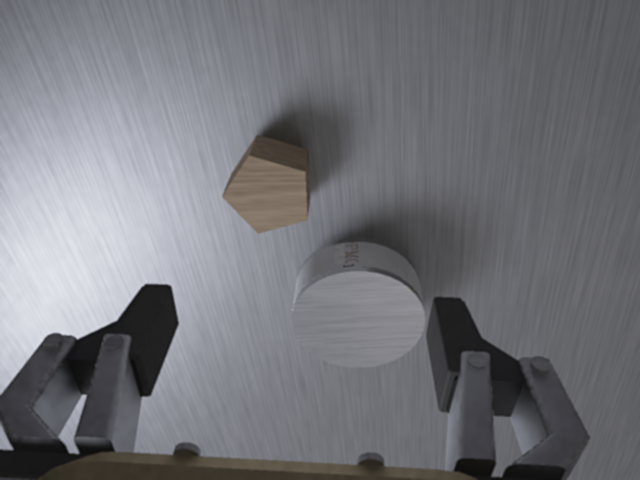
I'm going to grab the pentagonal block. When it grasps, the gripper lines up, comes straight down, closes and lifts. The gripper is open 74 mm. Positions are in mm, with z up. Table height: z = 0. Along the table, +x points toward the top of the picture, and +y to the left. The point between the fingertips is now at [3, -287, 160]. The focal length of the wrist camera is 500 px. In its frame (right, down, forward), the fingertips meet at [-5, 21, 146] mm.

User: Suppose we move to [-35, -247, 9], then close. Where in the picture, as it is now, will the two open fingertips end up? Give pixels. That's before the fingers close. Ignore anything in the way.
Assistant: [192, 175] and [318, 180]

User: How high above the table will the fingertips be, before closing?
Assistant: 9 mm

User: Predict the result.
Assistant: It's held firmly, and lifts cleanly.

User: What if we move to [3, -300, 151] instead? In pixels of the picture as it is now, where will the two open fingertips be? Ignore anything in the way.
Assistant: [226, 285] and [468, 296]

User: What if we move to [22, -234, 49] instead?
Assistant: [123, 105] and [284, 110]
